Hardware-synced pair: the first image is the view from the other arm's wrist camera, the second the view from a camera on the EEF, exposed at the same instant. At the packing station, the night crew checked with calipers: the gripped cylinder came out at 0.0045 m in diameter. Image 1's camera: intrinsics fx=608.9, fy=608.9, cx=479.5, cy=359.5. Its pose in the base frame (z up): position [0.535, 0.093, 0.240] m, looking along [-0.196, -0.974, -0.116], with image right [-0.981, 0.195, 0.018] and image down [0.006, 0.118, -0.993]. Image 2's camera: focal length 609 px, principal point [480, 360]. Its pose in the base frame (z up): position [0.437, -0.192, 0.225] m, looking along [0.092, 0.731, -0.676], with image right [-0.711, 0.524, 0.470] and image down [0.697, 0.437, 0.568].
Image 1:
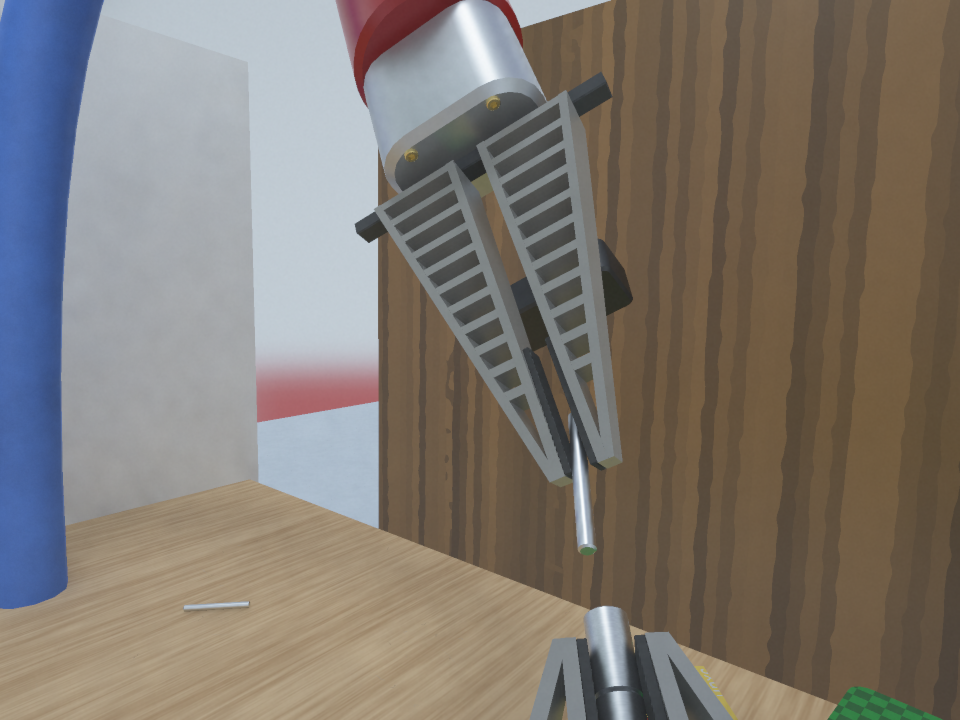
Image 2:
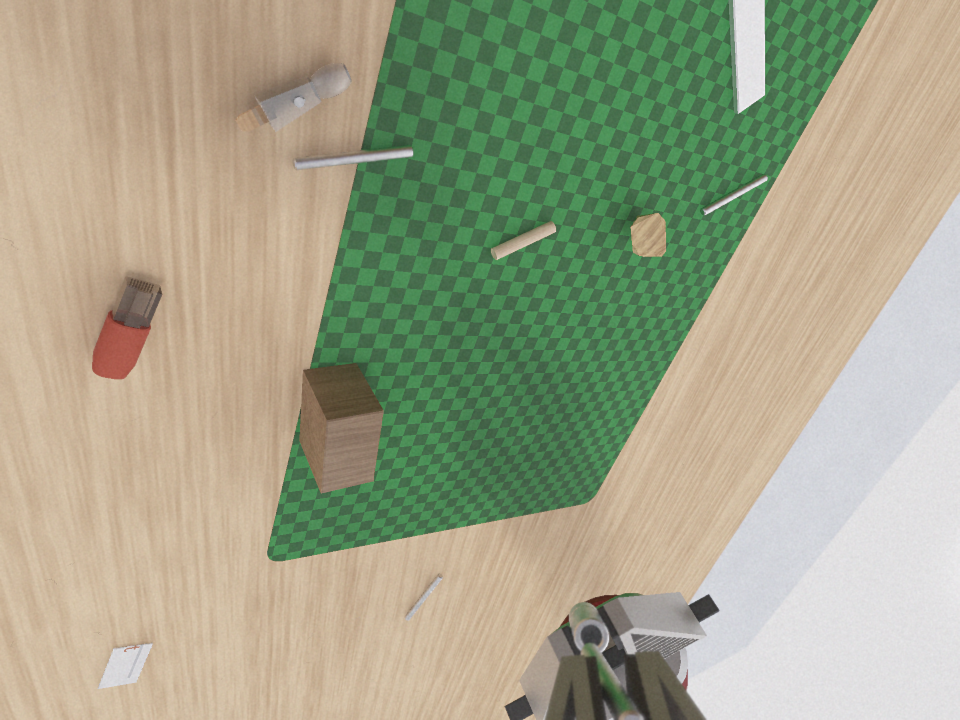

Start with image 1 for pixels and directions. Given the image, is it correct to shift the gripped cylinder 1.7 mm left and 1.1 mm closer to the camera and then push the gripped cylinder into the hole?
Not yet. That move goes the wrong way. Swing the gripped cylinder's tail end 3° left, pivoting on its tip. Shift the gripped cylinder 1.7 mm right and 1.1 mm closer to the camera. Then push it straight in.
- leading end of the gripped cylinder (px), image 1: [587, 551]
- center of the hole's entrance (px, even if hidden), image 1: [605, 616]
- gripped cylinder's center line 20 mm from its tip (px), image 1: [581, 485]
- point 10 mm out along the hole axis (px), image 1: [598, 575]
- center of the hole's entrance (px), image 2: [591, 636]
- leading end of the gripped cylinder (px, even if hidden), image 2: [590, 652]
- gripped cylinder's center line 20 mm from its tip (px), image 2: [604, 677]
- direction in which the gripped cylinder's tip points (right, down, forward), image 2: [0.02, 0.20, 0.98]
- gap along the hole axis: 17.5 mm
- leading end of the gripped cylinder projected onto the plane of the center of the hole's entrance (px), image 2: [583, 635]
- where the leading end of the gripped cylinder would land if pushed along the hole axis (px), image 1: [597, 620]
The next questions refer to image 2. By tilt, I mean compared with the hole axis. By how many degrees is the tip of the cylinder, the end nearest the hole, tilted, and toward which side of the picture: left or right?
3° to the left
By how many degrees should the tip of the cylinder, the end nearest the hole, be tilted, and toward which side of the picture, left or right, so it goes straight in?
3° to the right
